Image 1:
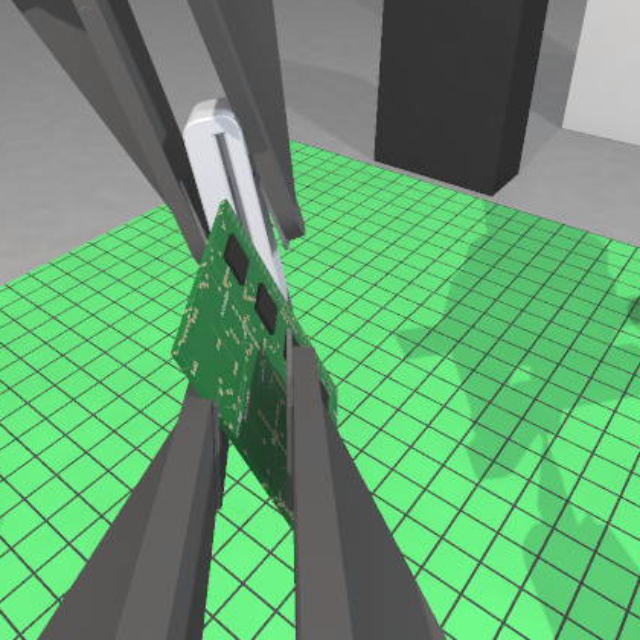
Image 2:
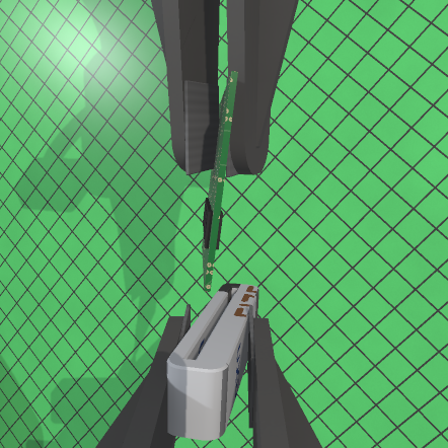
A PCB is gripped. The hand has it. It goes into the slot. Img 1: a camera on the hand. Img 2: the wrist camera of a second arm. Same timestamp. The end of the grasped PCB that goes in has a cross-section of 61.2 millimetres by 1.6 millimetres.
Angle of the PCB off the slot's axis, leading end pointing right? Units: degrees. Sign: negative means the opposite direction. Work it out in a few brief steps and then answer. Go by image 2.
Leading end at (205, 264)
50 mm back along its center line: (225, 104)
If it were straight, that would be at (212, 103)
The difference has a component of 13.1 px right
At about 3.29 px/mm, that's 13.1 / 3.29 = 4.0 mm
Its tail end leans asin(4.0 / 50) = 5° that way, so its leading end points left
Answer: -5
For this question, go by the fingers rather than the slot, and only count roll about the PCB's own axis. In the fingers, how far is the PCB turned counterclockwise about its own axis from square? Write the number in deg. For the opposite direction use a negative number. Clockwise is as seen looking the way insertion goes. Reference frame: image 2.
26
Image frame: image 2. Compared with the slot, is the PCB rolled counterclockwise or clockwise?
Counterclockwise
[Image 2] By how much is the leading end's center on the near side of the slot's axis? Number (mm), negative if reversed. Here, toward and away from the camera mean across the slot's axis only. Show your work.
Image 2: leading end at (205, 264), slot at (217, 314)
Image 1: leading end at (282, 300), slot at (248, 246)
Let g be the gap along the axis, d the offset away from image 2's camera, and s the offset to the right in image 2
s ≈ -4.5 mm
In image 2 it looks 15.0 mm out along the axis: 0.94 g + 0.33 d + 0.01 s = 15.0
In image 1 it looks 12.4 mm out along the axis: 0.48 g + 0.76 d + 0.44 s = 12.4
Solving: g = 12.0 mm, d = 11.3 mm
Answer: -11.3
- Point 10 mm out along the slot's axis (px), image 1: (247, 266)
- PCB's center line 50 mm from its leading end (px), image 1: (263, 462)
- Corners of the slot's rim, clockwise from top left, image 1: (215, 138), (223, 136), (278, 341), (270, 342)
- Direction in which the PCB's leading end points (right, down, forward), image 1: [0.10, -0.45, 0.89]
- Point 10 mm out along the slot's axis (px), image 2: (219, 280)
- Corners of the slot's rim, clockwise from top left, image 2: (231, 286), (237, 287), (195, 357), (186, 356)
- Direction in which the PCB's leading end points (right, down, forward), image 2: [-0.13, 0.99, 0.09]
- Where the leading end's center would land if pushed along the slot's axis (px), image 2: (203, 301)
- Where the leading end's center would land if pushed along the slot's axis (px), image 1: (283, 275)
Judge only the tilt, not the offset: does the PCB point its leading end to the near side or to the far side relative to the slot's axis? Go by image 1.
Near side
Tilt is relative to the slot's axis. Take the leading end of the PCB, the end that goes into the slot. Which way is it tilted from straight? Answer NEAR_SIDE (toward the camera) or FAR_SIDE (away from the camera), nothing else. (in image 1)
NEAR_SIDE
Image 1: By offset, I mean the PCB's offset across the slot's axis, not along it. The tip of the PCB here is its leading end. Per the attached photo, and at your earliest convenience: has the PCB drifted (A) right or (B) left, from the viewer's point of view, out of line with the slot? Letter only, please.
A
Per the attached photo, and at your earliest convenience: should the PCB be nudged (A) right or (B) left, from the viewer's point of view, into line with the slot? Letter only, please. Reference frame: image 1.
B
